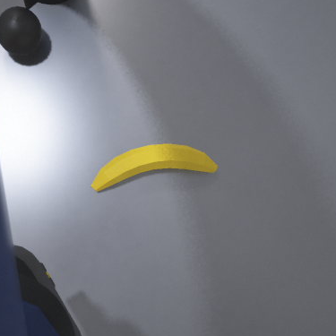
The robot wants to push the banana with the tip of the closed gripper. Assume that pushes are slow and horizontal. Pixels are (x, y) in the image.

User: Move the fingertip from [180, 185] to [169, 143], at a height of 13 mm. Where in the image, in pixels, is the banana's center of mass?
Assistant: [152, 162]

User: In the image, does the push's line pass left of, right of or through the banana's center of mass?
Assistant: Right of it

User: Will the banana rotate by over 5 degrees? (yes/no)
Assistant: yes
